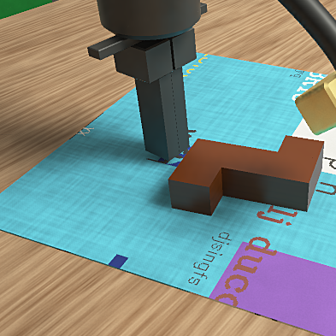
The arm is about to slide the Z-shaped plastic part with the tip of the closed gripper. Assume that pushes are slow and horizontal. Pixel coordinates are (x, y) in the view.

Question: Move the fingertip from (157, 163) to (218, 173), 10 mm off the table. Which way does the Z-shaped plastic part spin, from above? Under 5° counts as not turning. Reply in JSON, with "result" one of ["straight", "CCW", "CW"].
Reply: {"result": "straight"}
